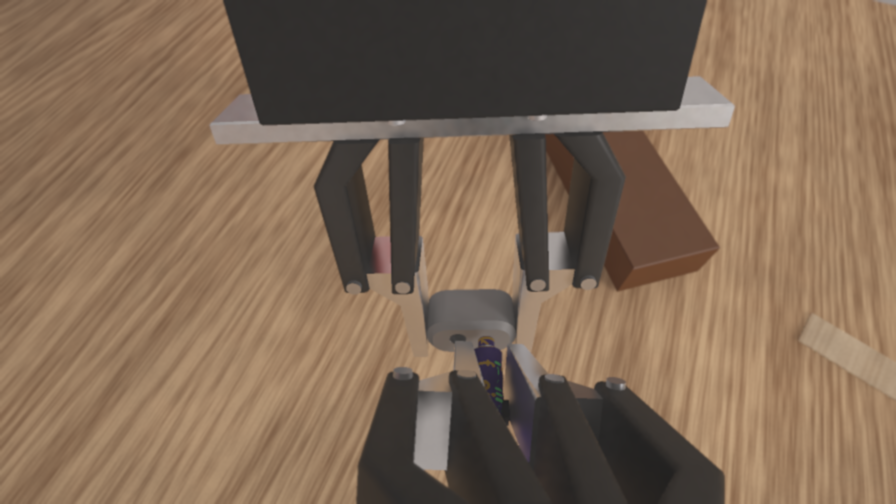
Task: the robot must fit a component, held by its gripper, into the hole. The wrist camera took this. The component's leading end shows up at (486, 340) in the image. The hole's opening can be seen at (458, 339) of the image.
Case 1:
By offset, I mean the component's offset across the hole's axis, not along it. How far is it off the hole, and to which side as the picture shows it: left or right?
9.5 mm to the right
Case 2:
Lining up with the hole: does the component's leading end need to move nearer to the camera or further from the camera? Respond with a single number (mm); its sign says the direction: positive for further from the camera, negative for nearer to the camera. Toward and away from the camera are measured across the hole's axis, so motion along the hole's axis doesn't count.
4.4
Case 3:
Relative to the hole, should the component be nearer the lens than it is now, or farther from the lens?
Farther
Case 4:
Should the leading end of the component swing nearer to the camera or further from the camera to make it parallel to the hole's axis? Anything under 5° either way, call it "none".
none
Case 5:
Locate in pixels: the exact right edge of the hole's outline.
(466, 339)
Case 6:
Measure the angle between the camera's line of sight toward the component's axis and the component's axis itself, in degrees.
57°
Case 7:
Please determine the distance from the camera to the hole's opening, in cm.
16.9 cm
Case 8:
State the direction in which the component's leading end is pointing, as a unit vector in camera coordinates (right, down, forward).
[0.04, -0.72, 0.69]
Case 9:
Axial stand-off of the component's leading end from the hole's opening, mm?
3.7 mm
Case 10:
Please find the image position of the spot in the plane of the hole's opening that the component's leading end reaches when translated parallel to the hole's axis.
(485, 331)
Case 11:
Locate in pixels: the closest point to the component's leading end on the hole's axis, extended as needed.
(457, 348)
